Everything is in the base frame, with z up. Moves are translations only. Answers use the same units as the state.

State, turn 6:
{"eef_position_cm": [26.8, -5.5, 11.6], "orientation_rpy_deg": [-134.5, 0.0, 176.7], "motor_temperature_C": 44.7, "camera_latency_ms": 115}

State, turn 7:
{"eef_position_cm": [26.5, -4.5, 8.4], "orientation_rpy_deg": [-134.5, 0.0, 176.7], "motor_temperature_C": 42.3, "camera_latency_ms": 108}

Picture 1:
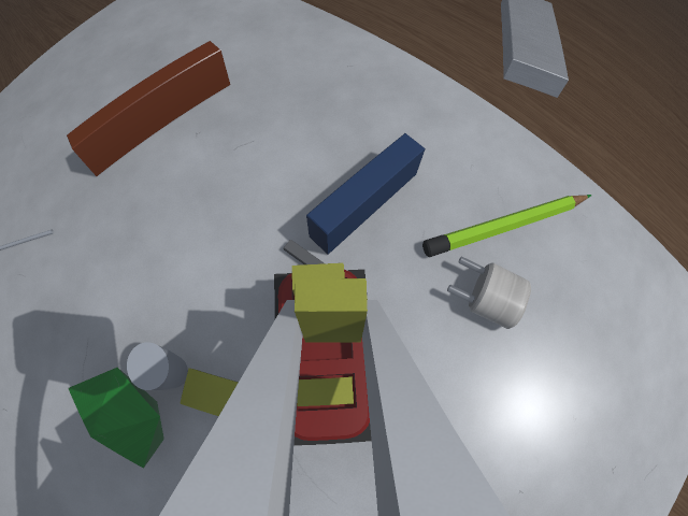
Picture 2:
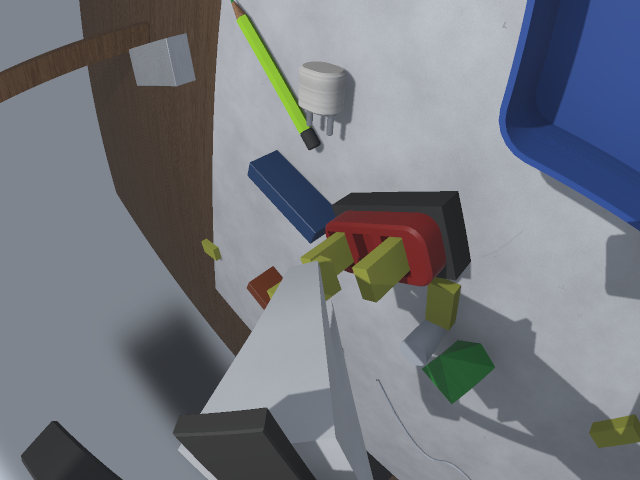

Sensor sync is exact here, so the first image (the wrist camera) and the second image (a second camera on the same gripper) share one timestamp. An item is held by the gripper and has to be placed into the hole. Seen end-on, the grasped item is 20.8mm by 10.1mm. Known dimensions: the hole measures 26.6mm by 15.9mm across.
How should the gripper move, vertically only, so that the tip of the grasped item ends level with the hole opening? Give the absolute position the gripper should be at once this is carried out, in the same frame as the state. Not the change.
[26.5, -4.5, 5.4]

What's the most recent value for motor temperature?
42.3 C

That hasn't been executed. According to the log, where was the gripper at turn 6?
[26.8, -5.5, 11.6]

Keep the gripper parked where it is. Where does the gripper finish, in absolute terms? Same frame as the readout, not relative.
[26.5, -4.5, 8.4]
